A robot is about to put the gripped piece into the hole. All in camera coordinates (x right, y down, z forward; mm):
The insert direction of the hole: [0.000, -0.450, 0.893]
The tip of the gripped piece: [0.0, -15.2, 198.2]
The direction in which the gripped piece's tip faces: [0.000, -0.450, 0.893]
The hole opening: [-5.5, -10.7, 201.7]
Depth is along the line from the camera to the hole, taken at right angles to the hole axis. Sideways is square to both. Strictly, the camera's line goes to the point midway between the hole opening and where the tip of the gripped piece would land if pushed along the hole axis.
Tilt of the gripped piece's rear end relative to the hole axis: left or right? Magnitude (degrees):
0°
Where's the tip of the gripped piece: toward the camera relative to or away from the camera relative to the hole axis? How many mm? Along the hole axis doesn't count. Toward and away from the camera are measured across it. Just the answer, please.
Toward, 5.8 mm
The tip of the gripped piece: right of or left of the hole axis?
Right
